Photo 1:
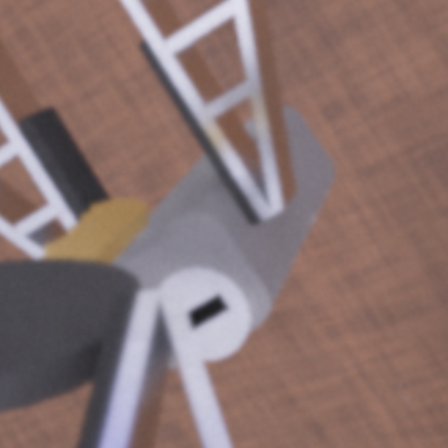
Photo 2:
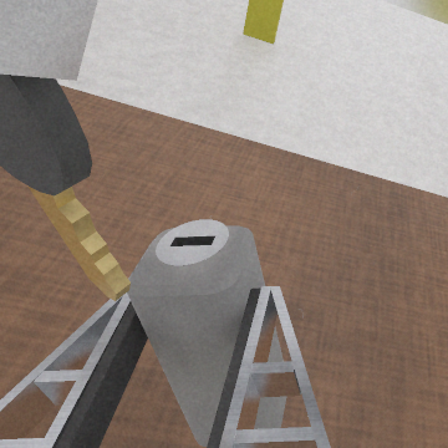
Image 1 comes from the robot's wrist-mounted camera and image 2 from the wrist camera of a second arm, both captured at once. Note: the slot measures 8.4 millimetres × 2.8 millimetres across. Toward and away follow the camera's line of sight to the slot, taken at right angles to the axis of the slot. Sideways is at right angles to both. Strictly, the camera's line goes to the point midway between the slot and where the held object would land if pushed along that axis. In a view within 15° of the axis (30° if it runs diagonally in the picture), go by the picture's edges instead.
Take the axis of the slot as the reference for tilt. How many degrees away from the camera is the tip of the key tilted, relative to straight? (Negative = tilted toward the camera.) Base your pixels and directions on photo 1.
4°
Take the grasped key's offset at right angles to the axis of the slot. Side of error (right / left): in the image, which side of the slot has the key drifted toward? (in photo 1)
Left
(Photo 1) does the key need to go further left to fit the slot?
no
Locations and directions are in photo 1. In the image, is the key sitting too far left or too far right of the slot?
Left
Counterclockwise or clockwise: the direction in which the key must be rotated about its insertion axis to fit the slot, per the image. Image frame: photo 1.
counterclockwise
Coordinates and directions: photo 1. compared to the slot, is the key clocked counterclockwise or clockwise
clockwise
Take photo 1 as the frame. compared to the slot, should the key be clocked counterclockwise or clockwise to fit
counterclockwise
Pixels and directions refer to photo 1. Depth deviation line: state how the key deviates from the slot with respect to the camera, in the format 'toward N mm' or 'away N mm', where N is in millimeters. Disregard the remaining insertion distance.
toward 10 mm
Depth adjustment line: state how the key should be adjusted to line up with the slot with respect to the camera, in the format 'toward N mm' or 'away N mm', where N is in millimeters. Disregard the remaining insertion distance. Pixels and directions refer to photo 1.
away 10 mm
